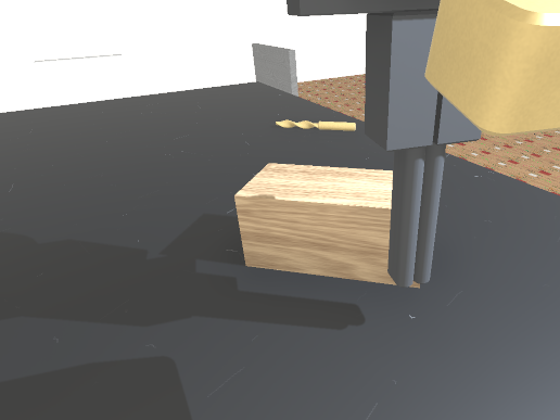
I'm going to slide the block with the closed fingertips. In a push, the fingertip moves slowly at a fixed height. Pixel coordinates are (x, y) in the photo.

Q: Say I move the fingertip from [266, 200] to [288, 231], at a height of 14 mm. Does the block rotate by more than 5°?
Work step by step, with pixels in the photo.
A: In the photo, it goes mostly down.
The center of mass is at [337, 219]. Projected to the push's height, it's at [337, 235].
The push's line passes left of the center of mass.
Pushing down, left of the center of mass, turns it counterclockwise.
Answer: Yes
